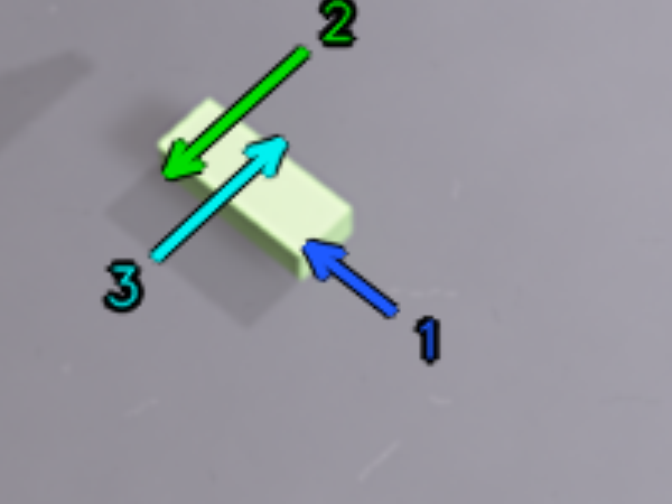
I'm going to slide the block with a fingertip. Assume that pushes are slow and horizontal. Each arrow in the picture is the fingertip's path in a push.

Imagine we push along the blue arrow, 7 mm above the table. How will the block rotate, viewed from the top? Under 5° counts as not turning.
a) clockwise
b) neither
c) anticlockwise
b
